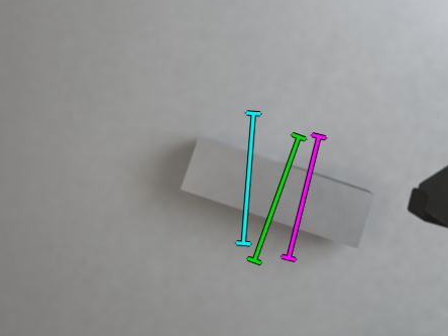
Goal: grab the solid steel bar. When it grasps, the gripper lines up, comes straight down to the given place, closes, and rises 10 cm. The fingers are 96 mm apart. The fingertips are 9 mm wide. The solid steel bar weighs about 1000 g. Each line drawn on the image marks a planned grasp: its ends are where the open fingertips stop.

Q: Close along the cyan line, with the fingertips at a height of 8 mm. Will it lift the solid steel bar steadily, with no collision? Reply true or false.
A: false
